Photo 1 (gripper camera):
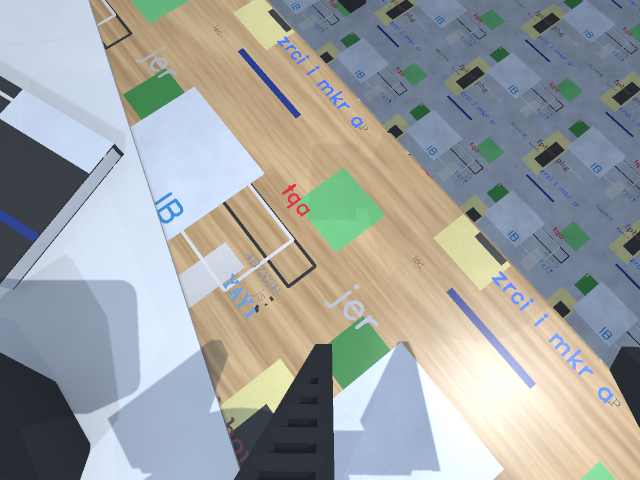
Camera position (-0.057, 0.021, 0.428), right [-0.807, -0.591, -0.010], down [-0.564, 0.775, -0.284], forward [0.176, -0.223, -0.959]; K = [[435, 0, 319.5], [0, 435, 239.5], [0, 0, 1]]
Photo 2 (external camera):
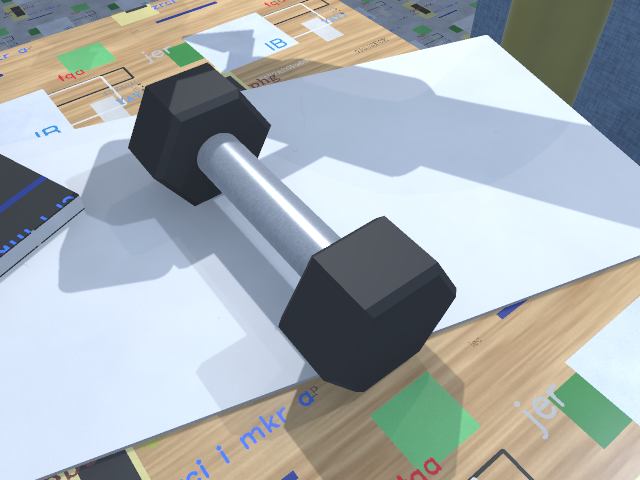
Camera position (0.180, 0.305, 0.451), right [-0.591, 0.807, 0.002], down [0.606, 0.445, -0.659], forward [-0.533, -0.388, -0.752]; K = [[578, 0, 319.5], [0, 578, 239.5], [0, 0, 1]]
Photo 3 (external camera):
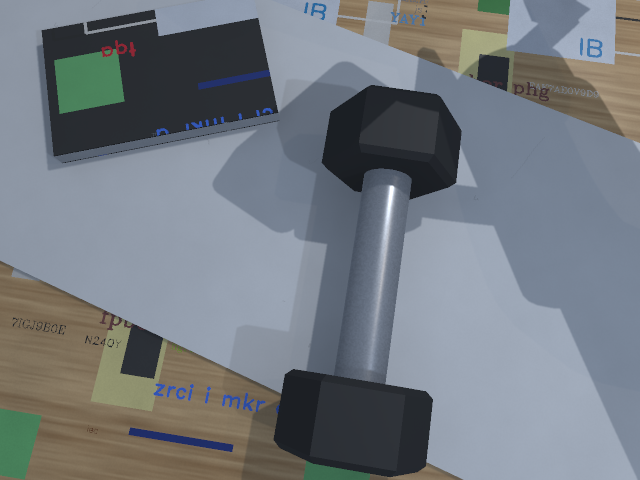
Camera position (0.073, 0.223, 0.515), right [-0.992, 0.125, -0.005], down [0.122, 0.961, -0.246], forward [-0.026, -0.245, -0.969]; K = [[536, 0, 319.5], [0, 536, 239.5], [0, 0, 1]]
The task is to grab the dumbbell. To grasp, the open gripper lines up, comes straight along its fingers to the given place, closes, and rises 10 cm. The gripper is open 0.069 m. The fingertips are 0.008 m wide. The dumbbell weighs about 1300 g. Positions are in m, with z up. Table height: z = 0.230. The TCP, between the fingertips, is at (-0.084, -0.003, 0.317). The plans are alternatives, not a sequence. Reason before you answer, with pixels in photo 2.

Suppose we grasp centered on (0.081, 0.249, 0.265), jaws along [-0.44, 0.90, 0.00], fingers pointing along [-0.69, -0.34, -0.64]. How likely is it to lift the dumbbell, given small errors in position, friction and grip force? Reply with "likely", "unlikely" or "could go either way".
Open fingertips: (261, 327) and (447, 355)
Their height above the table: 0.035 m
Way in: clear.
The fingers overlap it by 0.013 m from their tips.
They meet a corner or a slope.
That's too steep for friction to hold.
Answer: unlikely

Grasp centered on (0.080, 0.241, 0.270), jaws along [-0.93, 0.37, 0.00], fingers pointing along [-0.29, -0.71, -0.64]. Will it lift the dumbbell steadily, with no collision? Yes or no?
Open fingertips: (254, 366) and (411, 283)
Their height above the table: 0.040 m
Way in: a finger hits the dumbbell at (435, 279).
Answer: No
